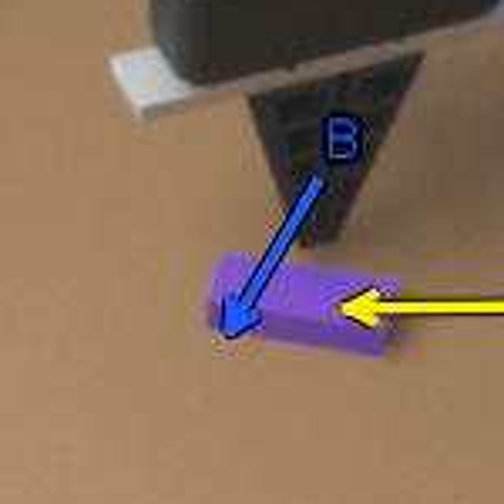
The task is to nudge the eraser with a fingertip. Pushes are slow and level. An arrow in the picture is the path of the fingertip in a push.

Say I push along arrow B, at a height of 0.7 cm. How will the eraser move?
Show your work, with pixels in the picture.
The push goes from (317, 181) to (229, 331).
In the picture, it goes mostly down.
The center of mass is at (302, 304).
The push's line passes left of the center of mass.
Pushing down, left of the center of mass, turns it counterclockwise.
Answer: It slides, and turns counterclockwise by about 50° (seen from above).
